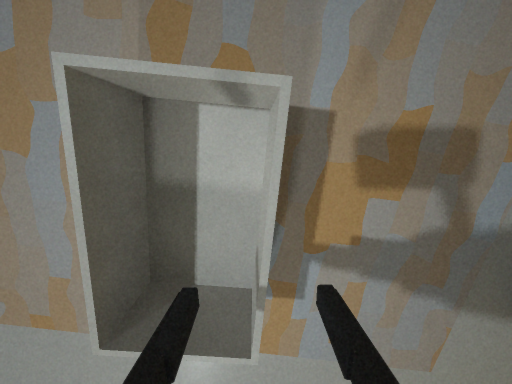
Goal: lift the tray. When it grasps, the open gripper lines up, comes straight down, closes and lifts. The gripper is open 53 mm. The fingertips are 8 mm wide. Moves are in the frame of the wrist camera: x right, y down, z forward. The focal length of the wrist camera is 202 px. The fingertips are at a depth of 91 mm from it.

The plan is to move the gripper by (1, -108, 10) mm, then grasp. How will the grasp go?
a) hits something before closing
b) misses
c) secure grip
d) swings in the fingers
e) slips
b

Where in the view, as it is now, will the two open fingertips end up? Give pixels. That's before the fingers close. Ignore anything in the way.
(206, 70) and (312, 68)
